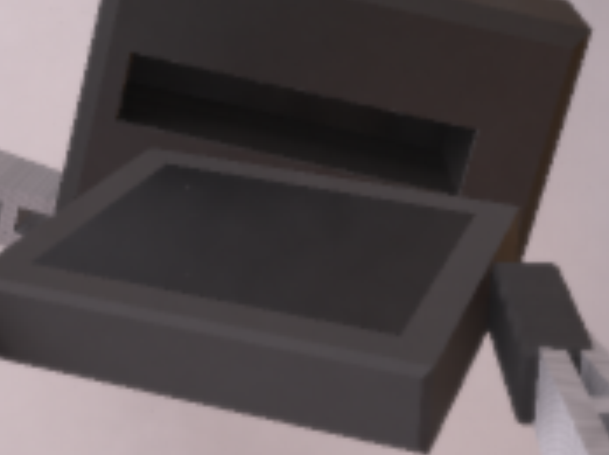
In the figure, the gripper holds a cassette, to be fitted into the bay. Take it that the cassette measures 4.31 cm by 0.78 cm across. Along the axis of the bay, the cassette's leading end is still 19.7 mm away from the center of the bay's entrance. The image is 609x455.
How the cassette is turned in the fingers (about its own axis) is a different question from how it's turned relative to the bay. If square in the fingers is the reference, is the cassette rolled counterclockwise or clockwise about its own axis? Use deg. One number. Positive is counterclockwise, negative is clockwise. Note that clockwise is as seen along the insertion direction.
-1
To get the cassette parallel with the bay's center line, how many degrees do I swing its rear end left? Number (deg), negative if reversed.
-20
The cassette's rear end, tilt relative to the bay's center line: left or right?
Left
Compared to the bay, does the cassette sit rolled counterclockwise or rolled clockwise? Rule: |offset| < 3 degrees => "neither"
Counterclockwise
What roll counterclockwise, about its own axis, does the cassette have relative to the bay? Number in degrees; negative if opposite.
+12
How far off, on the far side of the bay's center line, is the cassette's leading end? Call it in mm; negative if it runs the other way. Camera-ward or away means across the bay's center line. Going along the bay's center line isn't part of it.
+2.6
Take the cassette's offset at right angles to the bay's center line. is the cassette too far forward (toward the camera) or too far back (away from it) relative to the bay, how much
too far back, 2.6 mm
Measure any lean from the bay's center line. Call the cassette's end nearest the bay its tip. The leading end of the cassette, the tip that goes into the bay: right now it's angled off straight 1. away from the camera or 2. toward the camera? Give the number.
1
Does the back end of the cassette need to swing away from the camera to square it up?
Yes
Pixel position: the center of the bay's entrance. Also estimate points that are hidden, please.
(296, 125)
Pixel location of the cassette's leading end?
(327, 206)
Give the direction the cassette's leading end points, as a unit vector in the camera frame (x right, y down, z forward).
[0.35, -0.16, 0.92]
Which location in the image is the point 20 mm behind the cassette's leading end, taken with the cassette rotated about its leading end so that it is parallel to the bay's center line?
(337, 289)
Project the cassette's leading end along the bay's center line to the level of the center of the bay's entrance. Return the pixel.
(319, 143)
